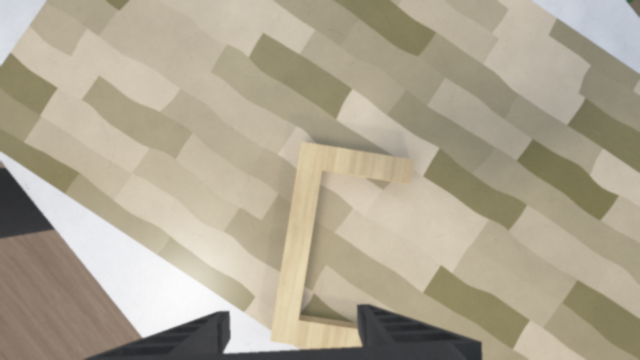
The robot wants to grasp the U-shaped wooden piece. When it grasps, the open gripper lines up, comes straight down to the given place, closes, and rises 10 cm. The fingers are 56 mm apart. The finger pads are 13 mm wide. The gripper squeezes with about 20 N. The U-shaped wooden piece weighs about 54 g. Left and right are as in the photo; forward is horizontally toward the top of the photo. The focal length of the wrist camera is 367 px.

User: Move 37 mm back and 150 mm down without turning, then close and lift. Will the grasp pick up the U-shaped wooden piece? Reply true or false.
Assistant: true

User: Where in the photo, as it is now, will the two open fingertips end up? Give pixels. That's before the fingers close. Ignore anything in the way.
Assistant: (269, 301) and (335, 298)

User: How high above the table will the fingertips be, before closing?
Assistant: 6 mm

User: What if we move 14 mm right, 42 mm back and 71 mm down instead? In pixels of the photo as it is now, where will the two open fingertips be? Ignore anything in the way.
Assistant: (278, 349) and (365, 344)

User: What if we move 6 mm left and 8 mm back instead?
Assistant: (216, 343) and (342, 337)
